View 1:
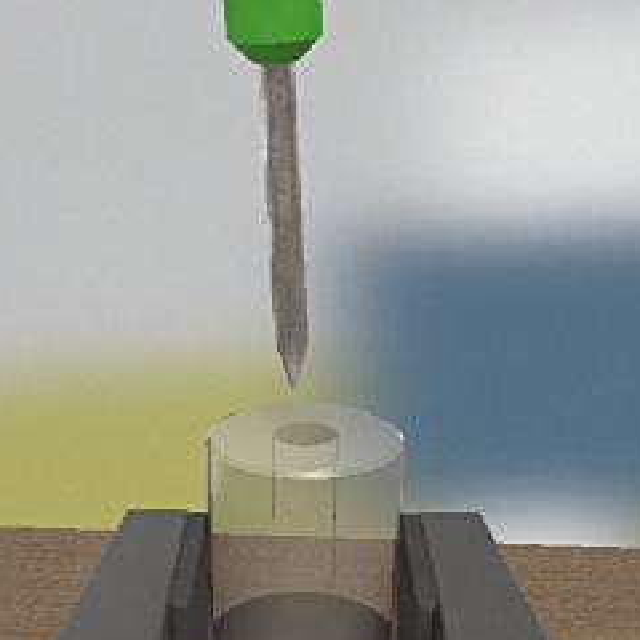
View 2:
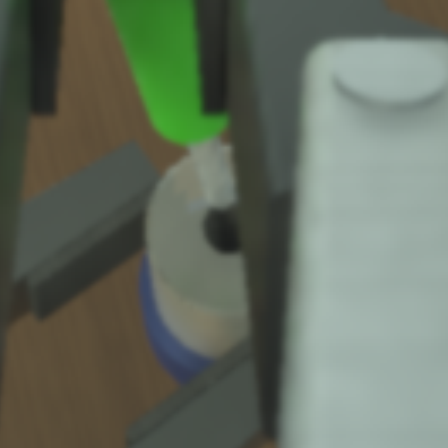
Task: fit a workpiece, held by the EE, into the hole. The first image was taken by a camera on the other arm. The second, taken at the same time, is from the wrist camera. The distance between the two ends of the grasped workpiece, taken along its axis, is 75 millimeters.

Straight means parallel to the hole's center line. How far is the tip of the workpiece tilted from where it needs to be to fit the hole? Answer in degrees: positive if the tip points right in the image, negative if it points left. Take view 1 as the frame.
+3°

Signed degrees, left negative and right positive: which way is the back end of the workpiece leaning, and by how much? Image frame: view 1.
-3°

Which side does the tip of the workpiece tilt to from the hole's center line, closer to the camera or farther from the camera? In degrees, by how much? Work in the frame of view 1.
farther, 4°

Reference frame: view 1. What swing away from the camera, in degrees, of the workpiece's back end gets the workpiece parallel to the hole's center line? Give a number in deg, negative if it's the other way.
4

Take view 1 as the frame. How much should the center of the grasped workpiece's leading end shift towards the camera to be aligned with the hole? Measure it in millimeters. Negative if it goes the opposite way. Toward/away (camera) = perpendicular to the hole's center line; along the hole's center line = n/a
0
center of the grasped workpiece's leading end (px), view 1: [294, 387]
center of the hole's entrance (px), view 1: [305, 434]
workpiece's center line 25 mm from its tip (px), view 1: [275, 58]
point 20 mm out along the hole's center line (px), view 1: [308, 179]
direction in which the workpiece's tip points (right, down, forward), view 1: [0.04, 0.91, 0.42]
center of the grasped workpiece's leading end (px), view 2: [223, 206]
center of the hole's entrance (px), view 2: [229, 227]
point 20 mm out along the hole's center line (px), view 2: [229, 156]
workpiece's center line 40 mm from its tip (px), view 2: [169, 33]
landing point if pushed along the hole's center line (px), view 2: [223, 219]
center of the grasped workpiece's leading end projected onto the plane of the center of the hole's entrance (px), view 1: [293, 433]
